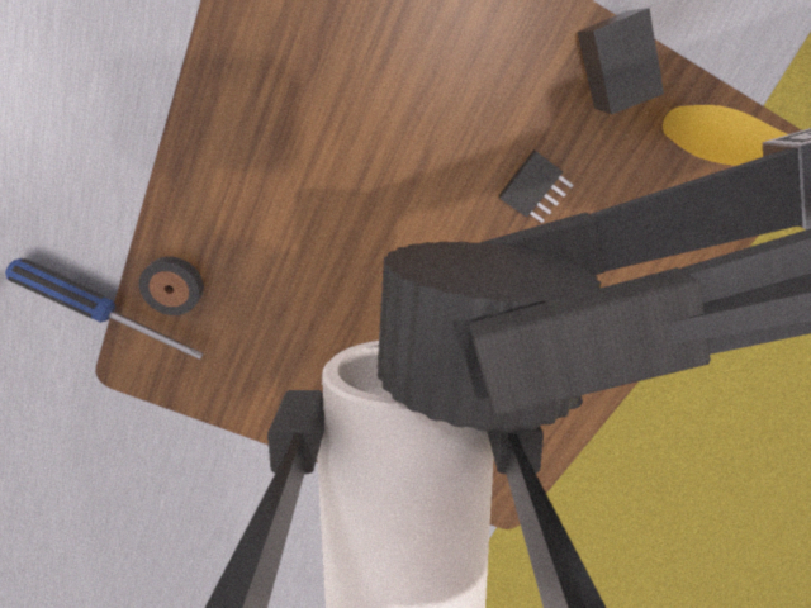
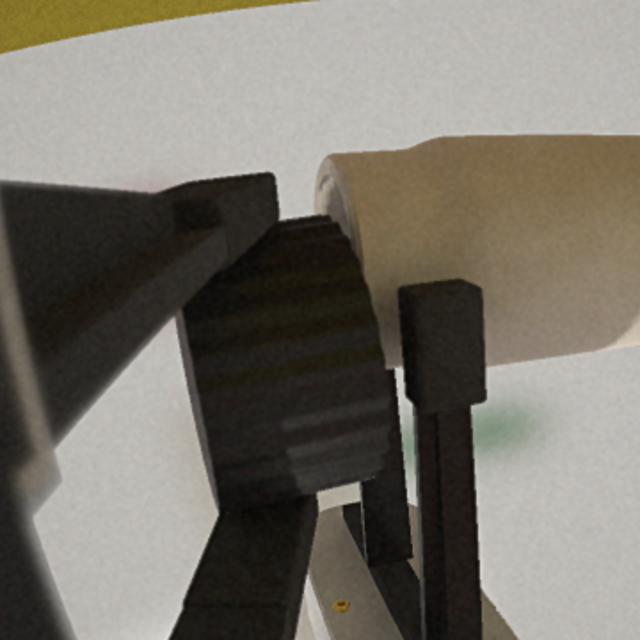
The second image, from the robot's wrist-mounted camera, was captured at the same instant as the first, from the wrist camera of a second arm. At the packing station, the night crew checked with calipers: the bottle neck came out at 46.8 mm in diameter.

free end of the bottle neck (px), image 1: [405, 366]
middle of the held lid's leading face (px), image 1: [475, 376]
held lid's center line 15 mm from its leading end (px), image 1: [482, 322]
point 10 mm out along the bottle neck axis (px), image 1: [405, 333]
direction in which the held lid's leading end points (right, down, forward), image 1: [-0.07, 0.94, 0.34]
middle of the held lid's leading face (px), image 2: [342, 347]
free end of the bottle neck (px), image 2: [333, 264]
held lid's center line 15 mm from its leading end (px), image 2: [265, 362]
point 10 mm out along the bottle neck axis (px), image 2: [286, 269]
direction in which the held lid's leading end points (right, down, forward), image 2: [0.94, -0.19, 0.30]
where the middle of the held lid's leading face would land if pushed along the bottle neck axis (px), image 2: [357, 345]
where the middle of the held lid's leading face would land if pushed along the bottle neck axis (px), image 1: [475, 387]

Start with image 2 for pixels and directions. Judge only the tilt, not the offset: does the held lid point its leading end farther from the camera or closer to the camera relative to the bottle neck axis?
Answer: farther

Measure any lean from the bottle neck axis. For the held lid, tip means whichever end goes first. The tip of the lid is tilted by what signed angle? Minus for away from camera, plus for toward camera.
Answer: -3°

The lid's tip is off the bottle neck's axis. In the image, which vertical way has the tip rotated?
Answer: Up

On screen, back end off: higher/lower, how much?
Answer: Lower, 4°

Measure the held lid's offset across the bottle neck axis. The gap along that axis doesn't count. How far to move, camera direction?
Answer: 14.9 mm away from the camera.

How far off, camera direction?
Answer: 14.9 mm too close to the camera.
